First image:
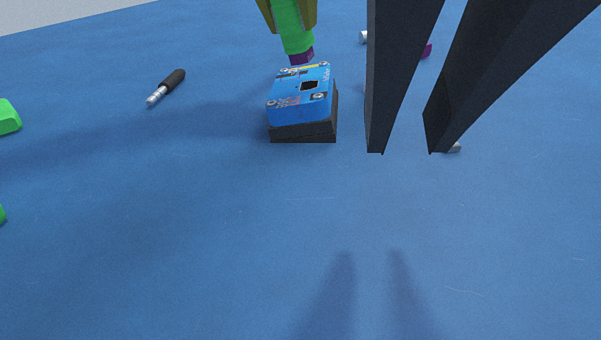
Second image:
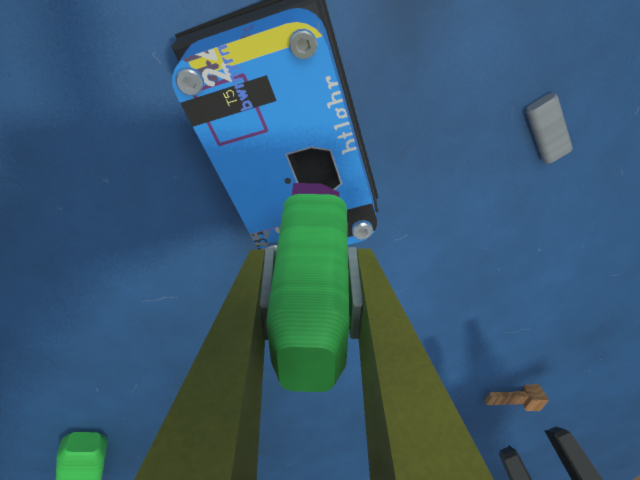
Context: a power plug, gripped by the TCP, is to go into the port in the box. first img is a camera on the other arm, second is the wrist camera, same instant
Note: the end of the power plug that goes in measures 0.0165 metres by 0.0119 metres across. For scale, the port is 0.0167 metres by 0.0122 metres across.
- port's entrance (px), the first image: x=309, y=85
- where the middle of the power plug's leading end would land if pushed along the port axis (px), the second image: x=315, y=172
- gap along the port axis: 18 mm
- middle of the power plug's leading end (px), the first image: x=303, y=60
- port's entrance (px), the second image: x=315, y=172
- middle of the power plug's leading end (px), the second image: x=316, y=208
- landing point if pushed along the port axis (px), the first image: x=309, y=85
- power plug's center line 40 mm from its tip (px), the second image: x=309, y=329
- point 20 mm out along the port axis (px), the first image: x=303, y=57
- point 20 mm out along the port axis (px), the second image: x=316, y=213
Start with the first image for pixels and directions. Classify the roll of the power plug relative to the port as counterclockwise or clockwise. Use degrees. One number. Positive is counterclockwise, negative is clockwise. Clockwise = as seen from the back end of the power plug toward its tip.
-17
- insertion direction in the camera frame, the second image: [-0.02, -0.65, 0.76]
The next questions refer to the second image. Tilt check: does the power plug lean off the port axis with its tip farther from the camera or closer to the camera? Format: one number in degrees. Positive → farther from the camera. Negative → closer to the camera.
-1
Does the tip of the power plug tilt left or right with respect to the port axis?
right
